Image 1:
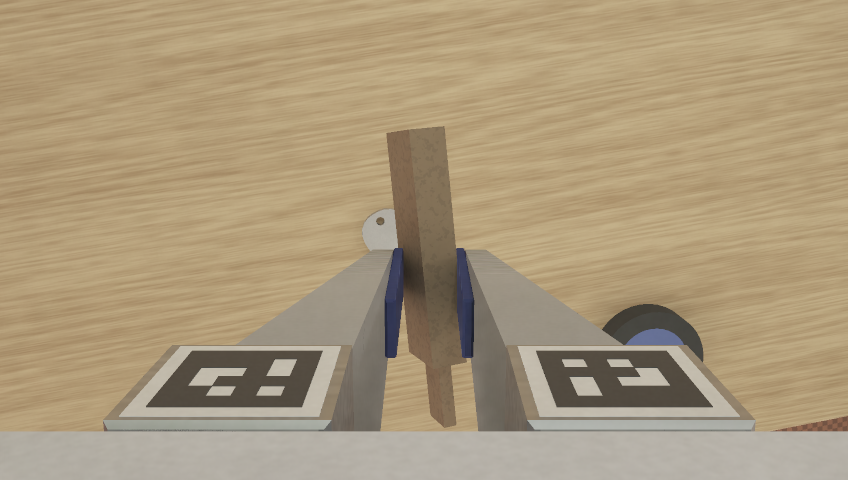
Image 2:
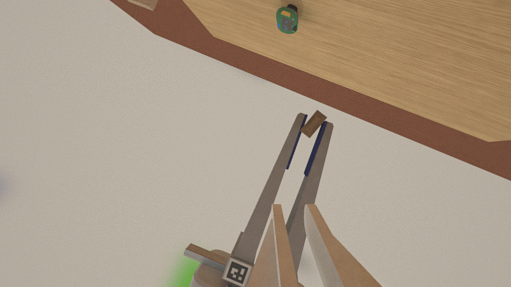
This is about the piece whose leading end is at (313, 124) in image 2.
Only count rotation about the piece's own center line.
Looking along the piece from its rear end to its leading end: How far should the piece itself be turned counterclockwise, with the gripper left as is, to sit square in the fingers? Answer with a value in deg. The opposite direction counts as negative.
-19
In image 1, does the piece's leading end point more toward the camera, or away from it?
away
